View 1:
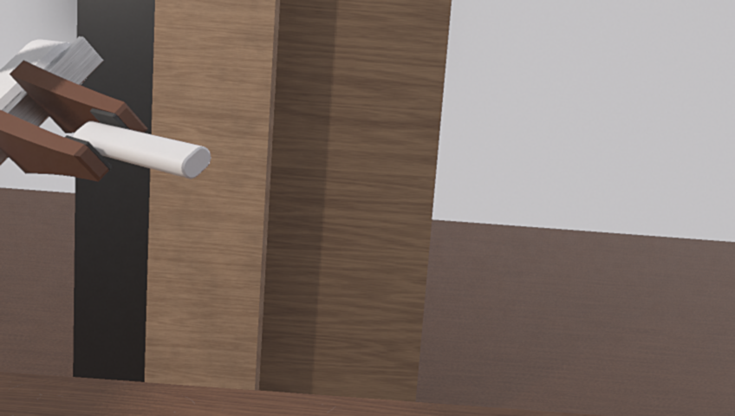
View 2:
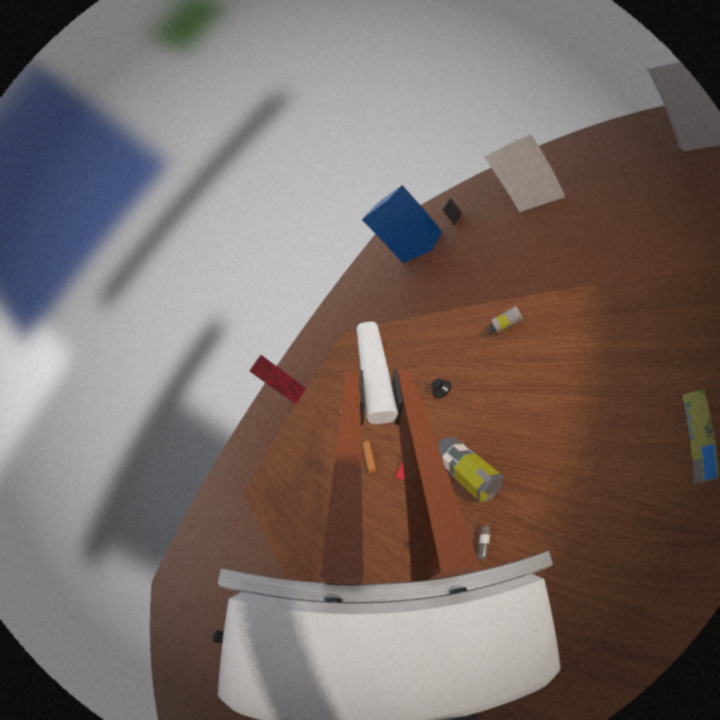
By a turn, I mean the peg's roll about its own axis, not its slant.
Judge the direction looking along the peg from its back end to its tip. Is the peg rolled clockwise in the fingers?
no

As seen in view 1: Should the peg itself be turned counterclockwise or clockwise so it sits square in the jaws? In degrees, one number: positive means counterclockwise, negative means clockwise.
8

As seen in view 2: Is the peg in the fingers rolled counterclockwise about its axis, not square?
yes

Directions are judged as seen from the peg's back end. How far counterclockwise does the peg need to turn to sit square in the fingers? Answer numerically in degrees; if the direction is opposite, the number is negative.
-8
